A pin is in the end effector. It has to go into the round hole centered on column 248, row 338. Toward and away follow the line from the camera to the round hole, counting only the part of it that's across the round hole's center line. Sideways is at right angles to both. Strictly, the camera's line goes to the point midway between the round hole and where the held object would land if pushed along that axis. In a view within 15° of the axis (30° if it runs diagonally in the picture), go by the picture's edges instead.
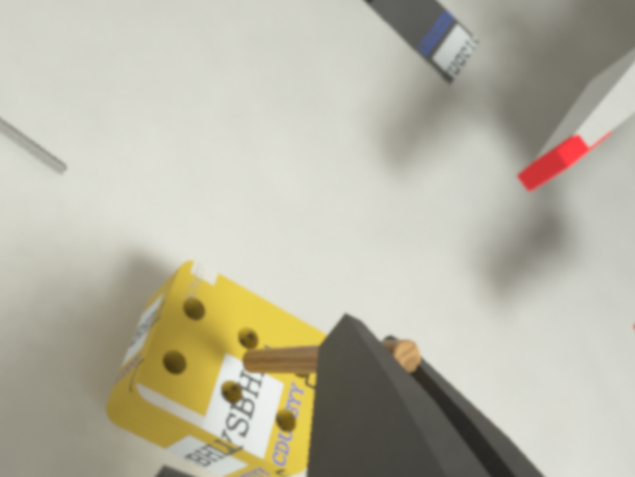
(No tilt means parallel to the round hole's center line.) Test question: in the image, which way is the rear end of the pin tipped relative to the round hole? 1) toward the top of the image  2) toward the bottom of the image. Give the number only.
2
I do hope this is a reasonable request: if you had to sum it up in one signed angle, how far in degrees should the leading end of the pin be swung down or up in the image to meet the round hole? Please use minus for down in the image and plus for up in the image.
-15°
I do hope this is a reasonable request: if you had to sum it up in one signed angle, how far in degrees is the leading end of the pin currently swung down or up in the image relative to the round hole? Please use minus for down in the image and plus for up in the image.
+15°
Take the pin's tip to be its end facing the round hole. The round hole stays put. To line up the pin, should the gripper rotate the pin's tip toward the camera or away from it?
Rotate the tip 11° toward the camera.
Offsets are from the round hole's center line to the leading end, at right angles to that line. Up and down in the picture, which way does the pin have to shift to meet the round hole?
Up
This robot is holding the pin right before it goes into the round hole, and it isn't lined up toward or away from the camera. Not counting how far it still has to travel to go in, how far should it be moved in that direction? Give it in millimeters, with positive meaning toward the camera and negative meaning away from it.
-12.2 mm
